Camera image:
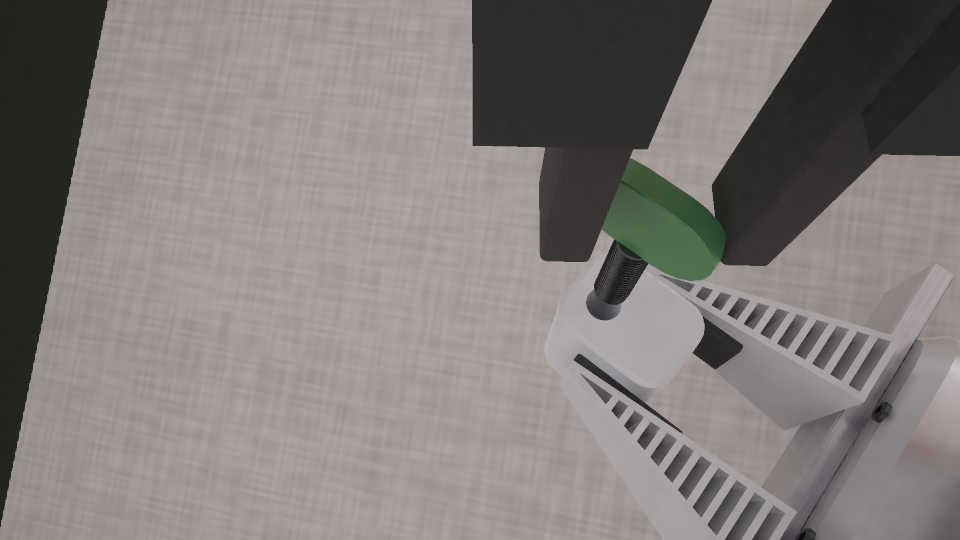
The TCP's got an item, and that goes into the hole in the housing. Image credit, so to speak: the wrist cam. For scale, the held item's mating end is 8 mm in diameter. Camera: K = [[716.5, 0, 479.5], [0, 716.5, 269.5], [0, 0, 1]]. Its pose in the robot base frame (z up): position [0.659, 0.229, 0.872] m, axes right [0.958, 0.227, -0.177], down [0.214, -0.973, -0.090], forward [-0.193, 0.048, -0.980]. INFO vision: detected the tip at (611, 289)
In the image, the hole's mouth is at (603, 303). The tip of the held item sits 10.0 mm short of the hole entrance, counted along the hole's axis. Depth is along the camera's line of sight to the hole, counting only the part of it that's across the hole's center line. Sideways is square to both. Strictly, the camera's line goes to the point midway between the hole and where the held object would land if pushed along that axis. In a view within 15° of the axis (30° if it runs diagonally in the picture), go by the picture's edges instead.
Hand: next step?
It's lined up and straight, so push it straight in.
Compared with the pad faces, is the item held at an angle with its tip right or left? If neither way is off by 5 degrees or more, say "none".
none
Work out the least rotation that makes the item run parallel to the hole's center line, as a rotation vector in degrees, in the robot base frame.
[0, 0, 0]
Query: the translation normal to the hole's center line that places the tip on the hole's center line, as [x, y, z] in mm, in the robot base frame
[0.0, 0.0, 0.0]
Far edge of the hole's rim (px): (611, 289)
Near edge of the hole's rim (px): (596, 318)
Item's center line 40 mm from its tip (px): (654, 208)
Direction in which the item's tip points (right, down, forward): [-0.01, 0.36, 0.93]
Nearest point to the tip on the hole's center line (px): (611, 289)
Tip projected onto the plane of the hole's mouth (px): (603, 303)
